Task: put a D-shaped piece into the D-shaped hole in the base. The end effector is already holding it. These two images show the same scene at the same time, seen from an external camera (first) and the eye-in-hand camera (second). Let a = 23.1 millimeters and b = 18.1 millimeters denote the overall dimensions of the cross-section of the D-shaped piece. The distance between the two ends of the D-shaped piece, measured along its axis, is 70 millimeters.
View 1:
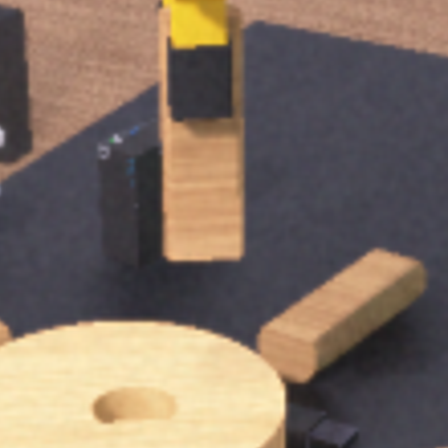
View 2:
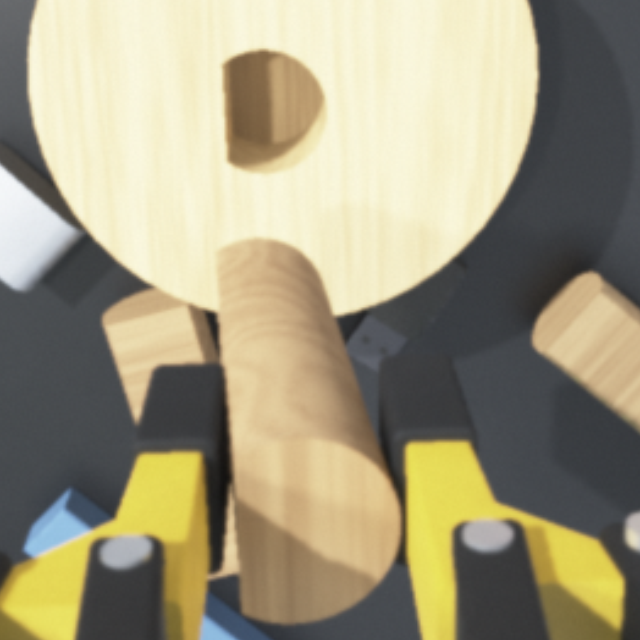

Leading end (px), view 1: (204, 251)
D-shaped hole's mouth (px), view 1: (134, 407)
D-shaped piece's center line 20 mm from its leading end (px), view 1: (203, 185)
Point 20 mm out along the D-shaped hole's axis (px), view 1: (132, 349)
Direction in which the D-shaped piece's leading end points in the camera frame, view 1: [0.04, 0.89, 0.45]
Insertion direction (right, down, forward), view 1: [0.04, 0.85, 0.53]
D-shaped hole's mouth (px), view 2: (263, 112)
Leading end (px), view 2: (257, 302)
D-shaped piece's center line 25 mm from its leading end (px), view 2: (268, 364)
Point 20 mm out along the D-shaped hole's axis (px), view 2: (261, 134)
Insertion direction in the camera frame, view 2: [-0.05, -0.27, 0.96]
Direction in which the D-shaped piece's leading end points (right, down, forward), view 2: [-0.13, -0.27, 0.95]
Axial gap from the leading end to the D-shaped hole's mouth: 50.9 mm
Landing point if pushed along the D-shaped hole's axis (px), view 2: (263, 215)
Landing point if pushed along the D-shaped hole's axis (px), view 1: (207, 404)

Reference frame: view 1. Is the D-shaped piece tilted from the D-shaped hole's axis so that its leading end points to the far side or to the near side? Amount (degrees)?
5° to the near side

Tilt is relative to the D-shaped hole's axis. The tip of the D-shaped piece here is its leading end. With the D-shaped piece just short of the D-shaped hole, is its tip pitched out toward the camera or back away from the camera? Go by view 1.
Out toward the camera

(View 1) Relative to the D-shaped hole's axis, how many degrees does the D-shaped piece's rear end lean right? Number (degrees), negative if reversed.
0

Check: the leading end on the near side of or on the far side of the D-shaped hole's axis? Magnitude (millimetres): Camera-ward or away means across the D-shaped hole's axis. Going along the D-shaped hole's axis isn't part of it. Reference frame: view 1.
0.7 mm to the far side
